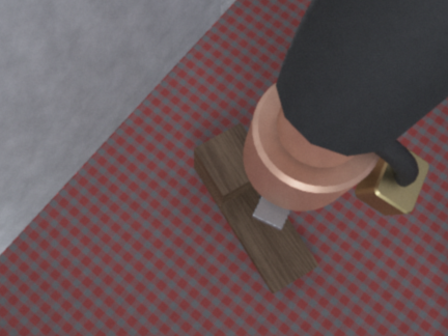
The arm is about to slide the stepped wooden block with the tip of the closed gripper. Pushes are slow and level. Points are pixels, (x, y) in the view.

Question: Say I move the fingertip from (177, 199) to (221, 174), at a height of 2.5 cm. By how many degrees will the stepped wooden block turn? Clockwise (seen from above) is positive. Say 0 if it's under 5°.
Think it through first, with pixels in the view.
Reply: In the view, it goes mostly right.
The center of mass is at (241, 189).
The push's line passes above the center of mass.
Pushing right, above the center of mass, turns it clockwise.
Answer: 25
